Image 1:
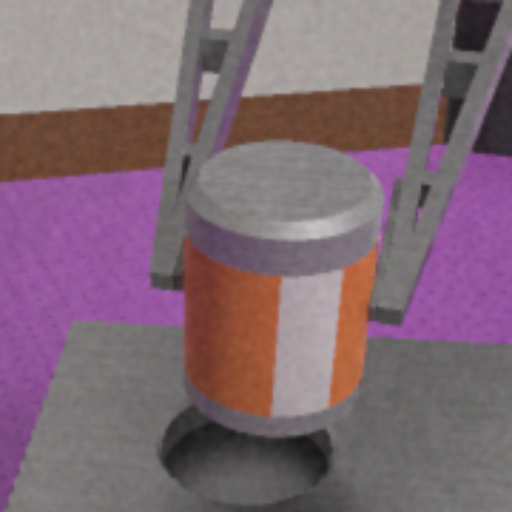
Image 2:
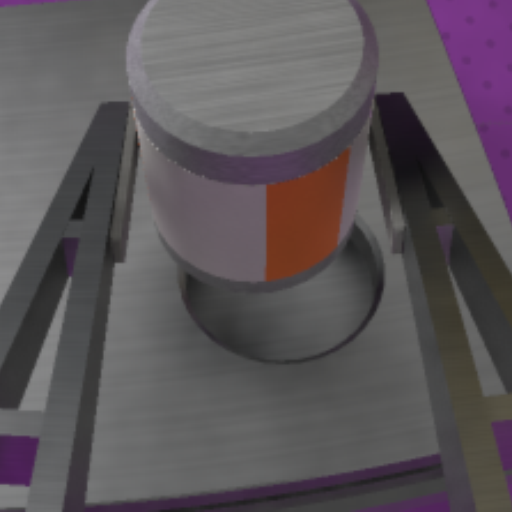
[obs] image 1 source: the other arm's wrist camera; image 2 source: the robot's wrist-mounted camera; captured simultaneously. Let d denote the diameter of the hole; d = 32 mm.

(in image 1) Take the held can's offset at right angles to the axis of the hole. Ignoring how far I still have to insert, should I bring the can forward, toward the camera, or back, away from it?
I should bring it back.
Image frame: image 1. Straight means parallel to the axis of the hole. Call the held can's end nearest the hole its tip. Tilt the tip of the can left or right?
Right
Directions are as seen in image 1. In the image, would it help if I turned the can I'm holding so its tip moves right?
Yes
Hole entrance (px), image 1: (246, 441)
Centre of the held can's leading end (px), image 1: (270, 388)
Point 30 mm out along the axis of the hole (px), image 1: (247, 309)
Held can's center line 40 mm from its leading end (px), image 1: (283, 186)
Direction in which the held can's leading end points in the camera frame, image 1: [0.03, 0.81, 0.58]
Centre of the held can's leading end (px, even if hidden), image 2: (254, 208)
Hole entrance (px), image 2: (281, 269)
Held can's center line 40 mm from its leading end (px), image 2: (252, 46)
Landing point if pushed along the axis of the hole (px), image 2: (252, 255)
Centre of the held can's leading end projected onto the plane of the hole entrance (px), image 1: (268, 454)
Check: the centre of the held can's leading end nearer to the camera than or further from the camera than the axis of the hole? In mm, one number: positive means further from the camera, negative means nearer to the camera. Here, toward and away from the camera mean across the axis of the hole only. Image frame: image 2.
2
